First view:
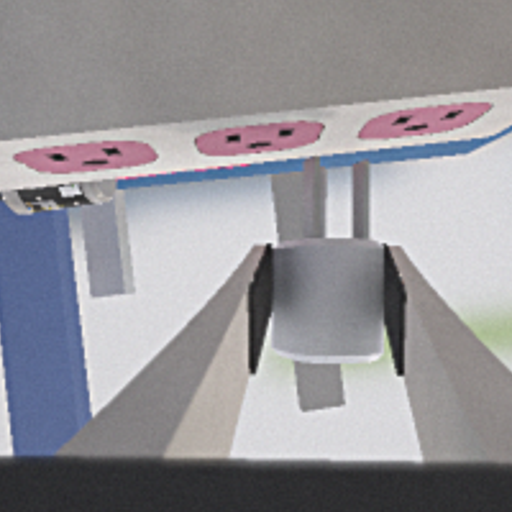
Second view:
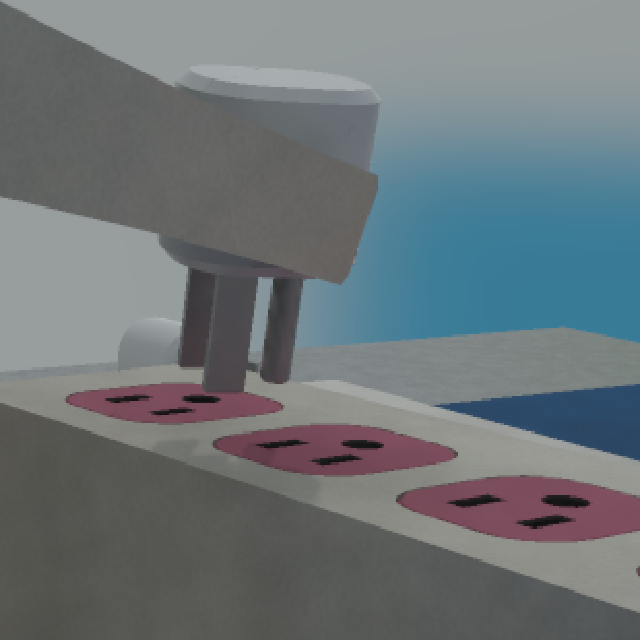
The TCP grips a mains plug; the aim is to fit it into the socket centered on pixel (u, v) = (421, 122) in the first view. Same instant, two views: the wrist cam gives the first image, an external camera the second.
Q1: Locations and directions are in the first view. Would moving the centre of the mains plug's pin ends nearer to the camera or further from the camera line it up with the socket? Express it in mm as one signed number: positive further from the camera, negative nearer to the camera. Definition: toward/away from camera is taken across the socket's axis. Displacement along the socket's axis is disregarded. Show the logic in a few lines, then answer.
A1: The first view: tip at (327, 163), socket at (421, 122)
The second view: tip at (239, 379), socket at (174, 402)
Let g be the gap along the axis, d the offset away from the first view's camera, and s the offset to the right in the first view
s ≈ -24.3 mm
In the first view it looks 5.9 mm out along the axis: 0.98 g + 0.2 d + 0.01 s = 5.9
In the second view it looks 10.3 mm across the axis (right is positive): 0.66 d - 0.75 s = 10.3
Solving: g = 8.7 mm, d = -12.0 mm
Final answer: 12.0
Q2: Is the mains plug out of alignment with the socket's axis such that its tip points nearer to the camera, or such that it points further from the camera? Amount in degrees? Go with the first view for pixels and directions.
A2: 2° further
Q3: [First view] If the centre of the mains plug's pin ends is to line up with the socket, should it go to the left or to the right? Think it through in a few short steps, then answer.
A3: Tip at (327, 163), socket at (421, 122)
Gap along the axis ≈ 8.8 mm
Pushed straight in, it lands at (322, 127)
Its miss has a component of 98.6 px to the left
Scale that way ≈ 4.06 px/mm
Offset = 98.6 / 4.06 = 24.3 mm
Final answer: Right
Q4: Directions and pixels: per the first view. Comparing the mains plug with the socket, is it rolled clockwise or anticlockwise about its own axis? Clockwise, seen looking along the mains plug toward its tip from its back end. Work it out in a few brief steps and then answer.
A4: Across its tip, its midline runs from (300, 161) to (353, 165)
Matched to the socket, that would run from (298, 162) to (356, 164)
So it's rolled about 18° clockwise
Final answer: Clockwise
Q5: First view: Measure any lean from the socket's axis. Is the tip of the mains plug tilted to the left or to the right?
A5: The tip is tilted to the right.
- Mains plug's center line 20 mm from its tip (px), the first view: (326, 246)
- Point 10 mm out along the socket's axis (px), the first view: (426, 161)
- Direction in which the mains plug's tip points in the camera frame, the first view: [0.01, -1.00, 0.04]
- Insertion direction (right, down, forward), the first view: [-0.13, -0.99, 0.03]
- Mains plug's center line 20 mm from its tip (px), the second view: (256, 254)
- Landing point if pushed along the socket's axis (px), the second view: (237, 434)
